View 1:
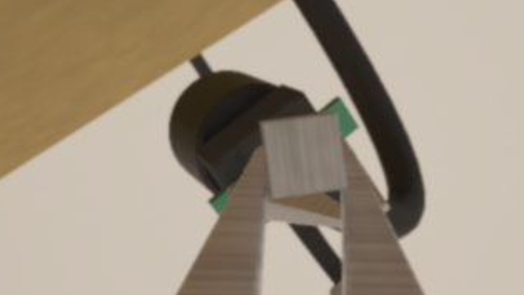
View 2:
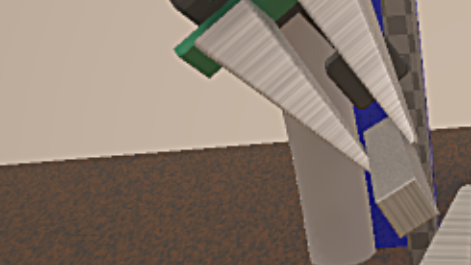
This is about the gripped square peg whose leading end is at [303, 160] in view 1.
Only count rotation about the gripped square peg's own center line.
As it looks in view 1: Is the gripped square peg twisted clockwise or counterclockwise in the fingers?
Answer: counterclockwise
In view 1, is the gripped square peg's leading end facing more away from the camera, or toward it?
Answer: away
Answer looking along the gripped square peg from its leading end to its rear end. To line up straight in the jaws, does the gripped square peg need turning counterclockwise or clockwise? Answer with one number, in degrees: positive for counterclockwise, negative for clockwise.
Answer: 9
